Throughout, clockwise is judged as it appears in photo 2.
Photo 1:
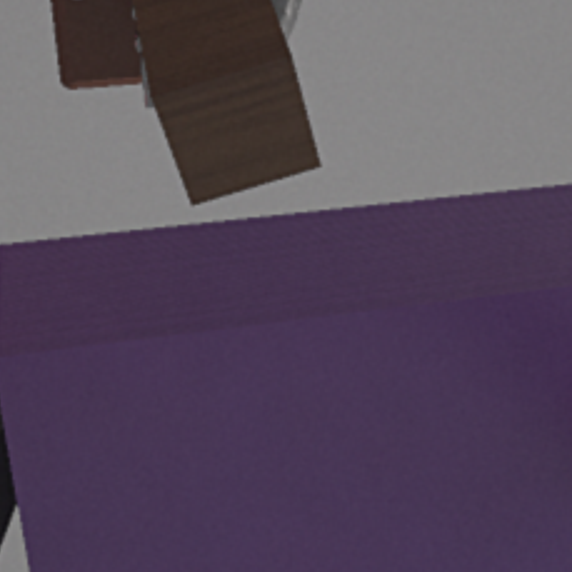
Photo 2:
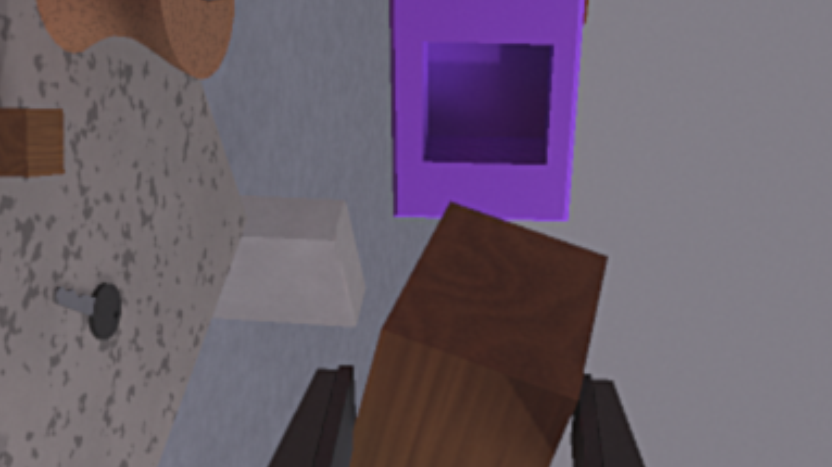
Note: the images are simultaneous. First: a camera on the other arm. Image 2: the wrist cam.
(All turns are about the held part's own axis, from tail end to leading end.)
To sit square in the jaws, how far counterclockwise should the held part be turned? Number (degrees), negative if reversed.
14
